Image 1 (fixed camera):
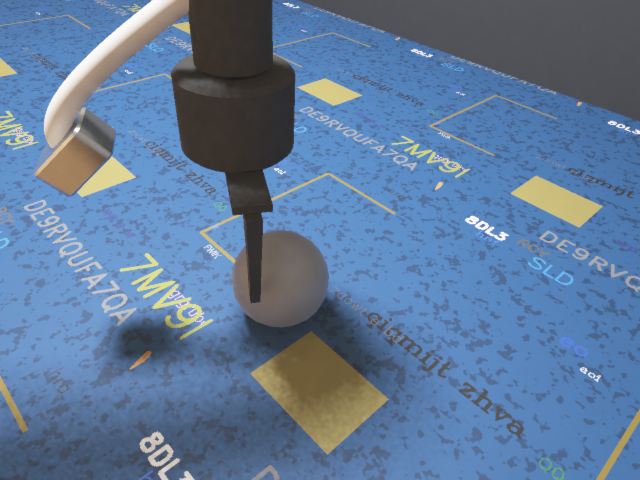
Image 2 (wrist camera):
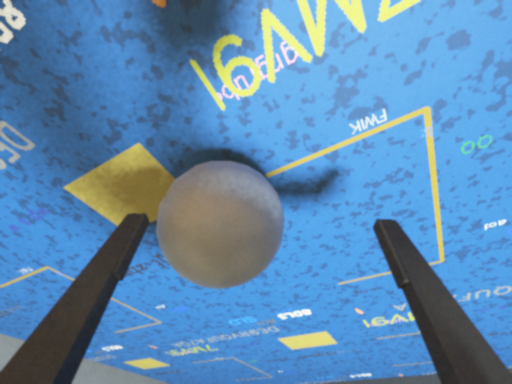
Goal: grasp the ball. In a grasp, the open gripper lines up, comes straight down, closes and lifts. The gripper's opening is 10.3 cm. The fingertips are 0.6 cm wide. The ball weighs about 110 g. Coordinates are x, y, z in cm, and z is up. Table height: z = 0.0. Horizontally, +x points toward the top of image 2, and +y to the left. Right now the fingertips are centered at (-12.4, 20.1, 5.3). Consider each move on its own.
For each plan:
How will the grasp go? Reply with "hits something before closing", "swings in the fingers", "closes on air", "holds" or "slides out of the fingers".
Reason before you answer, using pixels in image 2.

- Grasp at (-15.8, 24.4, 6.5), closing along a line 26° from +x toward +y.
Open fingertips: (93, 219) and (226, 316)
Their height above the table: 6.5 cm
Way in: clear.
Between the pads: nothing. They close 0.2 cm short of it.
Answer: closes on air

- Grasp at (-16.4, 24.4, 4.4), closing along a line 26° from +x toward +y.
Open fingertips: (121, 193) and (230, 289)
Their height above the table: 4.4 cm
Way in: clear.
The fingers overlap it by 1.7 cm from their tips.
They meet a corner or a slope.
That's too steep for friction to hold.
Answer: slides out of the fingers
